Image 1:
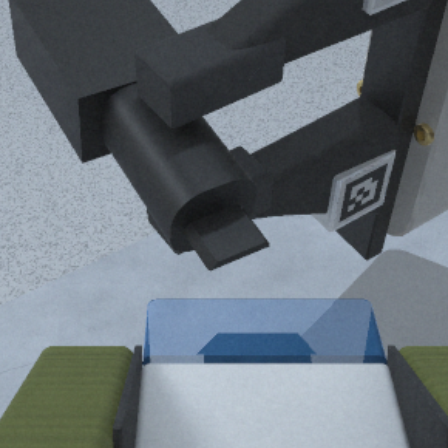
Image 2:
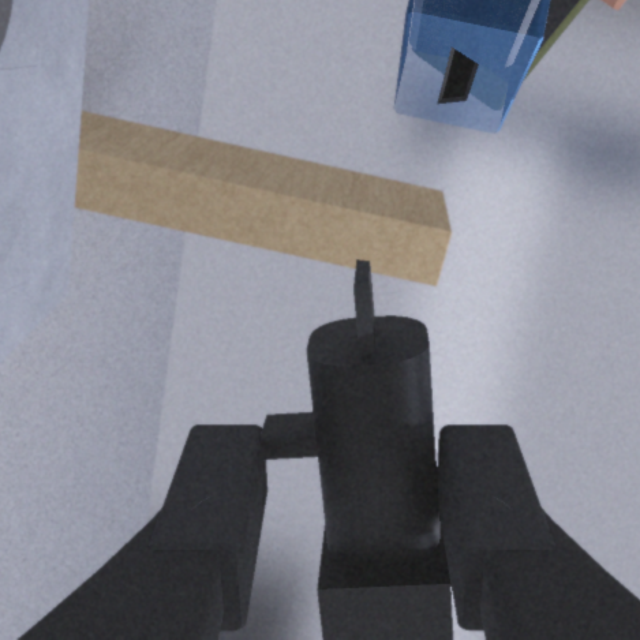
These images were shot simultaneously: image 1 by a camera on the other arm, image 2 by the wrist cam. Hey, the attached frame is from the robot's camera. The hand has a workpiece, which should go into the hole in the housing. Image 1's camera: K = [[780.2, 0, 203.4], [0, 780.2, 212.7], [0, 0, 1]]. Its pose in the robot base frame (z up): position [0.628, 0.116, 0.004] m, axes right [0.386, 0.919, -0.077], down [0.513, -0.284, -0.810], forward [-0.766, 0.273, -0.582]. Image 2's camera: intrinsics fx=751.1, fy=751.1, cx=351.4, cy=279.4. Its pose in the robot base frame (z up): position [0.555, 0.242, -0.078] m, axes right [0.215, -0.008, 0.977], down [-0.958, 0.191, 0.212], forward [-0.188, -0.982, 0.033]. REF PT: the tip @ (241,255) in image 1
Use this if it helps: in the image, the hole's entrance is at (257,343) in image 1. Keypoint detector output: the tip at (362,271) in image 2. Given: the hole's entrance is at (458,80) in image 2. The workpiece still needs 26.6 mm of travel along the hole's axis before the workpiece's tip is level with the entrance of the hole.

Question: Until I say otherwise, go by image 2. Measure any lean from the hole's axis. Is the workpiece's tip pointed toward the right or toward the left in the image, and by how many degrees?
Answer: Toward the left, 16°
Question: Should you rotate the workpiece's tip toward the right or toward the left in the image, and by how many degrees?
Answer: Toward the right, 16°
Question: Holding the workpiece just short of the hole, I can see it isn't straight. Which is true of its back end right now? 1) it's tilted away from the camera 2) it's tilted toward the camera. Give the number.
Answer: 1
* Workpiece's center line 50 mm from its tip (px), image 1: (107,66)
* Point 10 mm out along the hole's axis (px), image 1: (253,292)
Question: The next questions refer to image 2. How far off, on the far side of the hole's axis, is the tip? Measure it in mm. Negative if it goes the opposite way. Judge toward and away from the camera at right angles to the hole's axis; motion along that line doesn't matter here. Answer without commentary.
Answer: 0.8
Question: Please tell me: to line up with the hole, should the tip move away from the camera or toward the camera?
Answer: Toward
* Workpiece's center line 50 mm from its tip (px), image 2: (390,612)
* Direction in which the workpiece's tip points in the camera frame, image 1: [0.49, 0.69, -0.53]
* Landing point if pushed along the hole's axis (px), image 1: (249,380)
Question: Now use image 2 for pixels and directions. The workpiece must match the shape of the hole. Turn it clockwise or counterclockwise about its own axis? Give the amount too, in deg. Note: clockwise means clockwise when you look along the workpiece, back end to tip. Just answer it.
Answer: 0°
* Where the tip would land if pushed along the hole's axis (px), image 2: (407,73)
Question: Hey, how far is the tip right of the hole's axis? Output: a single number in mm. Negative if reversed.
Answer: -6.5
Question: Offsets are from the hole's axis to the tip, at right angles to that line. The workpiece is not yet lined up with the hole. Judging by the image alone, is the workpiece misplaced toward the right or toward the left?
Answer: Toward the left
